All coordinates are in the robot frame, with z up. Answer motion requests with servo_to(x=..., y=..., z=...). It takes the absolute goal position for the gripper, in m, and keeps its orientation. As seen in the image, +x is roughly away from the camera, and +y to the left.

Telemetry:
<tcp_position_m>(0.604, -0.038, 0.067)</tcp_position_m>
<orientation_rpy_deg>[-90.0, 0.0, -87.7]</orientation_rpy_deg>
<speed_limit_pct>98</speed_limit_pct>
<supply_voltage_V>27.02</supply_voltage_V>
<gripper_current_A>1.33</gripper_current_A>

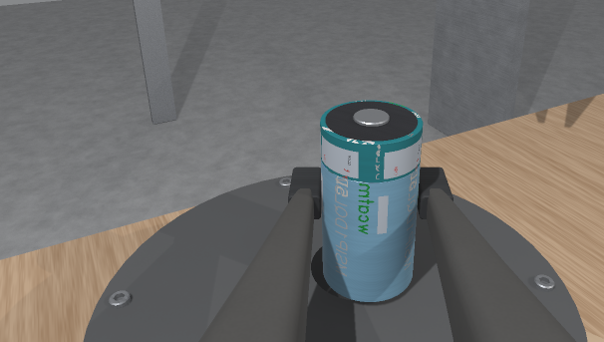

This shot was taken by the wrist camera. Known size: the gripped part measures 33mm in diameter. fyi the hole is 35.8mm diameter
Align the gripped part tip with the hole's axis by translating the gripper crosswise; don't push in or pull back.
servo_to(x=0.609, y=-0.034, z=0.067)
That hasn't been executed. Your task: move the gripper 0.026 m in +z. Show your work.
Now at (0.604, -0.038, 0.067)
Move by (0.000, 0.000, 0.026)
x: 0.604 + 0.000 = 0.604
y: -0.038 + 0.000 = -0.038
z: 0.067 + 0.026 = 0.093
Answer: servo_to(x=0.604, y=-0.038, z=0.093)
